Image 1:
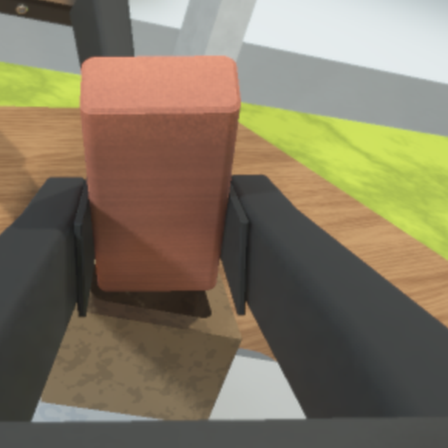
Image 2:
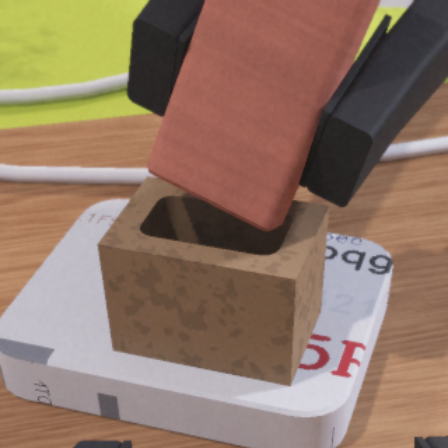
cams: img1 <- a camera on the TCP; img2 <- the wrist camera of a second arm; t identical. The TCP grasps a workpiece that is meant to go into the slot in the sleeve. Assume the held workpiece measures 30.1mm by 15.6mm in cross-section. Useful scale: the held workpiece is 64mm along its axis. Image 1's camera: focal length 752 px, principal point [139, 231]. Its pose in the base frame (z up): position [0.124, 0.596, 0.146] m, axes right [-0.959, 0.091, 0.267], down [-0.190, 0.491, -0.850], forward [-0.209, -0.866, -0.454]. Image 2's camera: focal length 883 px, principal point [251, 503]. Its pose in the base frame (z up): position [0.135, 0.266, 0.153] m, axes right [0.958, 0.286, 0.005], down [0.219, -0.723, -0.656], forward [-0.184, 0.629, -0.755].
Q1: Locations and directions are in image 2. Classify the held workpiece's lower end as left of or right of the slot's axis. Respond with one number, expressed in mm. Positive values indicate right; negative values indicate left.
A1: -0.2

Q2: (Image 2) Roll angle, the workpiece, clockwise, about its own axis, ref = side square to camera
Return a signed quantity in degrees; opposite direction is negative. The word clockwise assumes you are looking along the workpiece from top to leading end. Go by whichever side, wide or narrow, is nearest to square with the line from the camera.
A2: 12

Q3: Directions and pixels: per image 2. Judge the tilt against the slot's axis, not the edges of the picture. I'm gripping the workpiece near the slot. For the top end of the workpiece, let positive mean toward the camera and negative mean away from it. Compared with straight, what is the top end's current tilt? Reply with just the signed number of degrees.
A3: -19

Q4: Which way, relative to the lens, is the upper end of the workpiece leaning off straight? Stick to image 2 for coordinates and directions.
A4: Away from the lens

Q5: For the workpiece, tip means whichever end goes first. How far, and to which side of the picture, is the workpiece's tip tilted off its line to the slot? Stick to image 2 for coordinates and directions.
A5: 24° to the left

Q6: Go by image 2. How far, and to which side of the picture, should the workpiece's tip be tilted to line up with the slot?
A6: 24° to the right

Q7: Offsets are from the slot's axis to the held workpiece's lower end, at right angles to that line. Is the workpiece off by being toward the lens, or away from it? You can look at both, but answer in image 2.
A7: Toward the lens, 0.9 mm.

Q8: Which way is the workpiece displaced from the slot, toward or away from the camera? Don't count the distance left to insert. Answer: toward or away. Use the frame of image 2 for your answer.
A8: toward
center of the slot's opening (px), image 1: [150, 289]
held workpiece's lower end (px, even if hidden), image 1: [156, 266]
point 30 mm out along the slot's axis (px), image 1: [184, 189]
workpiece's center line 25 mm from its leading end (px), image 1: [157, 207]
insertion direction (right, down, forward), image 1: [-0.27, 0.85, 0.45]
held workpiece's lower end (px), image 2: [214, 199]
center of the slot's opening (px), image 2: [216, 224]
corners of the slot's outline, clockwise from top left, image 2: [162, 193], [296, 215], [275, 258], [134, 233]
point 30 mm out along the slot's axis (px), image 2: [212, 89]
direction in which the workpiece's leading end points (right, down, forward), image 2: [-0.40, 0.80, 0.45]
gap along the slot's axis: 6.7 mm
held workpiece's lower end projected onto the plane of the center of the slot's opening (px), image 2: [215, 226]
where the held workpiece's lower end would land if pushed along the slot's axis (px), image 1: [149, 287]

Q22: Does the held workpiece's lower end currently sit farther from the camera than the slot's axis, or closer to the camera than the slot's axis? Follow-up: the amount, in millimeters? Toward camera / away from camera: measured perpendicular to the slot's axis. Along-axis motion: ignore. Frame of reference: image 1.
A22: 0.9 mm farther

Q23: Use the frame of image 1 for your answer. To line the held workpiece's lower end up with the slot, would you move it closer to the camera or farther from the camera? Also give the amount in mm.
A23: 0.9 mm closer
